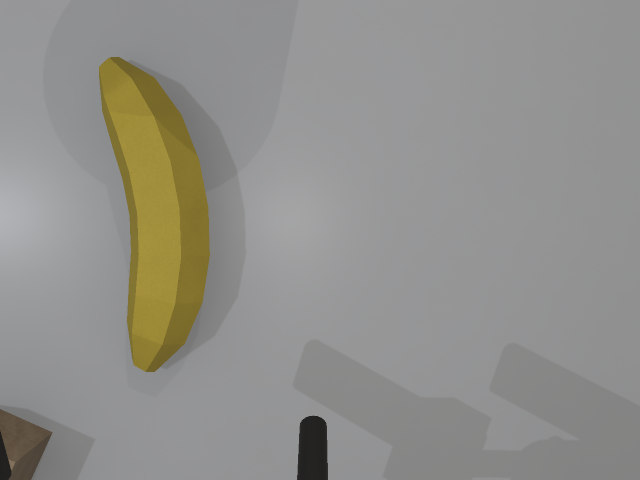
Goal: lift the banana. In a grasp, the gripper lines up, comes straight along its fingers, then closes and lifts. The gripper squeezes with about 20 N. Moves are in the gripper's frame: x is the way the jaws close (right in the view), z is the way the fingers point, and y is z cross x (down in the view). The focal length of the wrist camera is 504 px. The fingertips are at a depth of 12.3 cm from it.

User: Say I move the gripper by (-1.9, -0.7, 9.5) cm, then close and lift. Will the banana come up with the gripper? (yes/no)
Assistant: yes

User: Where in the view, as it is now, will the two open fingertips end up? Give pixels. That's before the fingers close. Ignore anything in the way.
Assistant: (88, 257) and (261, 260)

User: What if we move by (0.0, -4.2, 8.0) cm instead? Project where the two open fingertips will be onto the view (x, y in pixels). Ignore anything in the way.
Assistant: (109, 186) and (308, 190)

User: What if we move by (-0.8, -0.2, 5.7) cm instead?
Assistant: (77, 316) and (282, 320)

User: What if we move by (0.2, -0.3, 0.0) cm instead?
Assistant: (12, 434) and (306, 439)

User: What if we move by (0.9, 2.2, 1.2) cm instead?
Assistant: (78, 475) and (330, 478)

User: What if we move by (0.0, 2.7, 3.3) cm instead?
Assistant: (83, 432) and (302, 435)

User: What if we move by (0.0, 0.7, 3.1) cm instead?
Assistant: (69, 386) and (302, 390)
